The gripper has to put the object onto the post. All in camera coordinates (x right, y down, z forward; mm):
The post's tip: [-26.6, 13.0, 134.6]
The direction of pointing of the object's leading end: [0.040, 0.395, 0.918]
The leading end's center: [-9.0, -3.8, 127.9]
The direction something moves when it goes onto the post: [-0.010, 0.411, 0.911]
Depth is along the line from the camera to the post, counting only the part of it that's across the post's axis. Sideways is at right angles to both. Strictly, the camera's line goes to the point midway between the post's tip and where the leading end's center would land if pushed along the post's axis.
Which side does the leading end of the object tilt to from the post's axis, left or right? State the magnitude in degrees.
right, 3°

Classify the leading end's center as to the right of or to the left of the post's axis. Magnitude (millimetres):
right, 20.5 mm

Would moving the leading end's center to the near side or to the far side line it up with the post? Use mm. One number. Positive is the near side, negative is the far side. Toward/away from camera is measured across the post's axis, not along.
6.4
